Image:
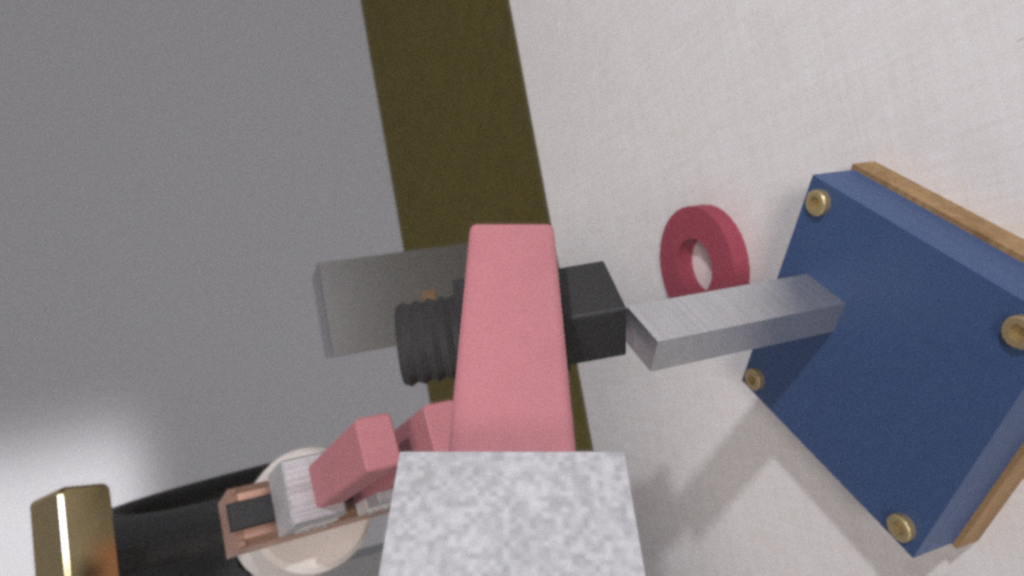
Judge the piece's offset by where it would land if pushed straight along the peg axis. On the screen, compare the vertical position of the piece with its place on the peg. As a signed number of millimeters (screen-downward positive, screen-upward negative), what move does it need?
+8.7 mm

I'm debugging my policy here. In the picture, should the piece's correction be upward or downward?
Downward

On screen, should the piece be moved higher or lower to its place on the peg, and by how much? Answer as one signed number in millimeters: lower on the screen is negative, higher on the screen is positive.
-8.7 mm

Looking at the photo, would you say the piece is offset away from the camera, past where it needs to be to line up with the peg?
Yes

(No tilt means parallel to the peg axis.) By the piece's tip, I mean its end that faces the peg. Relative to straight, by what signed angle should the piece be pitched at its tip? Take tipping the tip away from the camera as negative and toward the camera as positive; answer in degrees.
-16°
